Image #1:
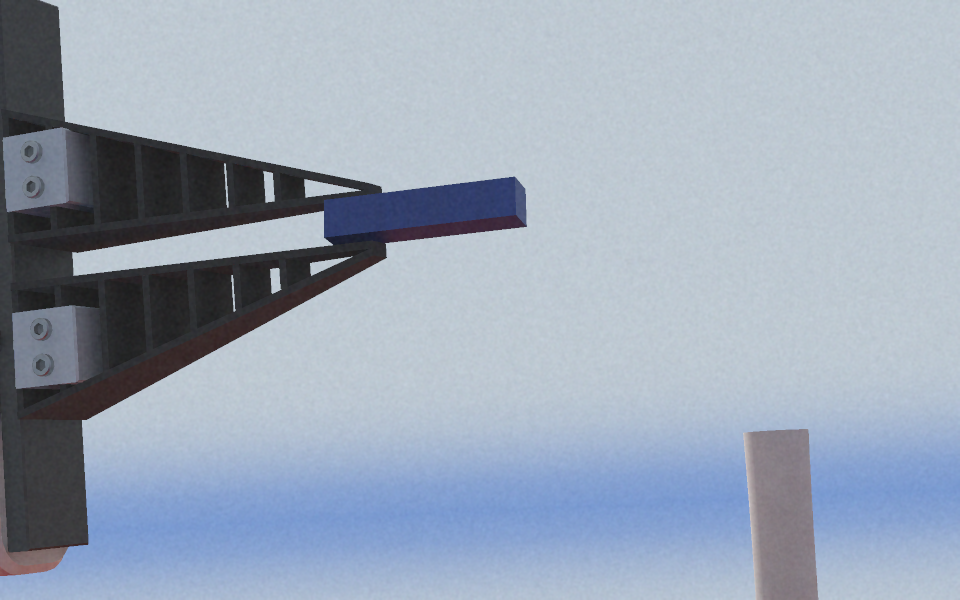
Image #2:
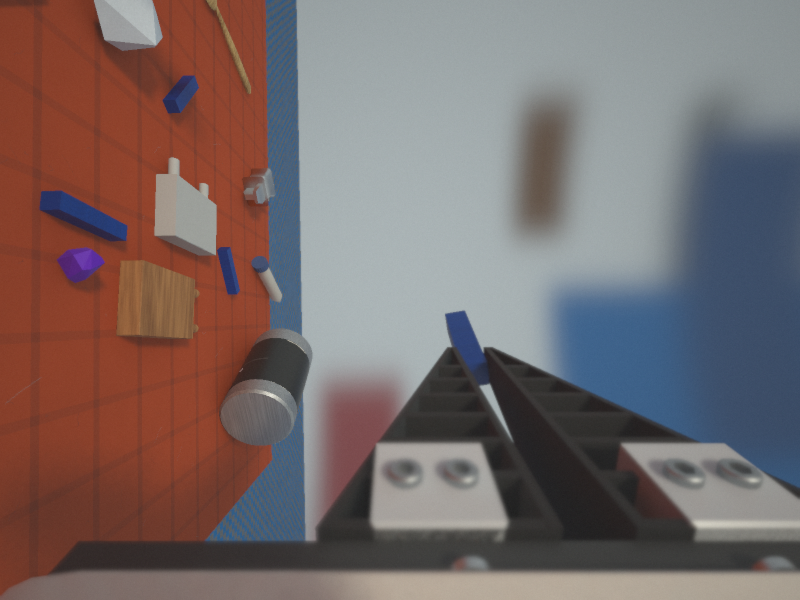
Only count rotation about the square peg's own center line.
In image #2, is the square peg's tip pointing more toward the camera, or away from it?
away
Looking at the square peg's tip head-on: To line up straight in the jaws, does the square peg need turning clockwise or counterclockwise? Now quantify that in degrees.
10° counterclockwise
